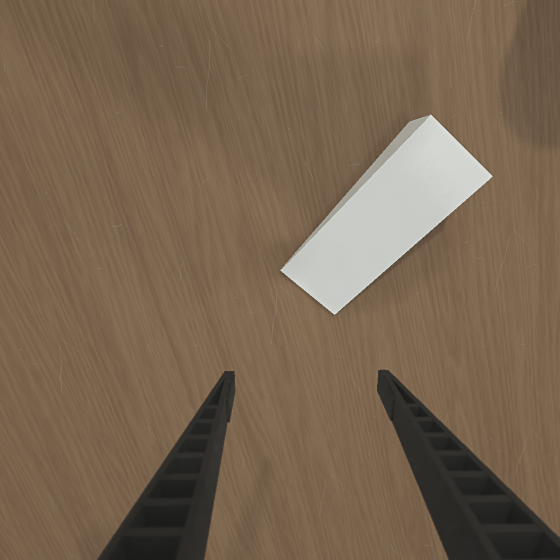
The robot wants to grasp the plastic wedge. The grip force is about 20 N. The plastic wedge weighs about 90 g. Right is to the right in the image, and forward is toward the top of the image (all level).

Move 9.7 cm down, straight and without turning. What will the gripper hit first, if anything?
Nothing

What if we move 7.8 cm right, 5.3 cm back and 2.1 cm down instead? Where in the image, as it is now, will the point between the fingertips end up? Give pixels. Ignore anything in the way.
(479, 462)

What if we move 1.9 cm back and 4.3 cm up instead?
(317, 535)

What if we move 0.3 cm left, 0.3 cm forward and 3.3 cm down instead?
(292, 333)

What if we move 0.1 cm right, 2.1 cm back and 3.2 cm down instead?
(301, 385)
